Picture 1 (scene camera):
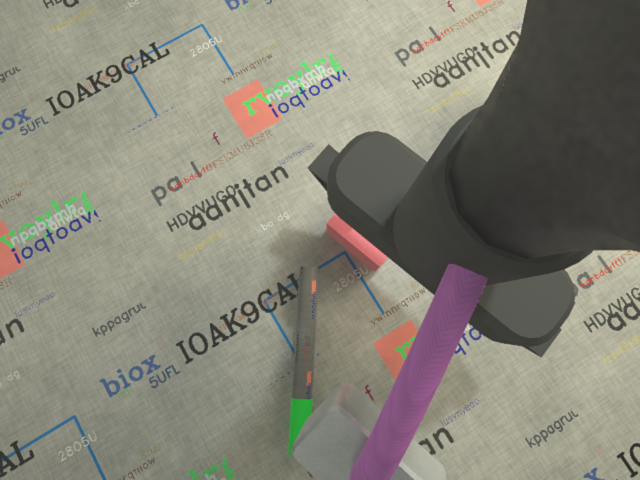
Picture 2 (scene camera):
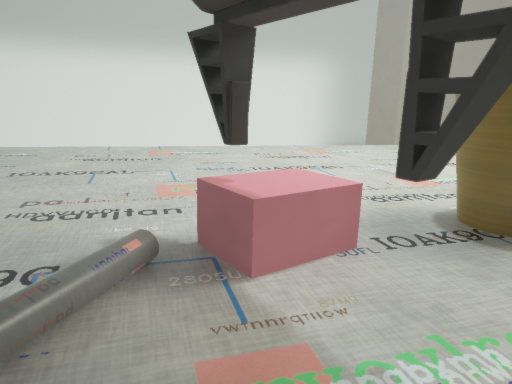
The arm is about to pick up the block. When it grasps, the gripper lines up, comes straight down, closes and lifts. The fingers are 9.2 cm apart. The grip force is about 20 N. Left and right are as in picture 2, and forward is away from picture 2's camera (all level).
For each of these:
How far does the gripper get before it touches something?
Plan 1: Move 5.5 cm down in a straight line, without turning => About 1.9 cm
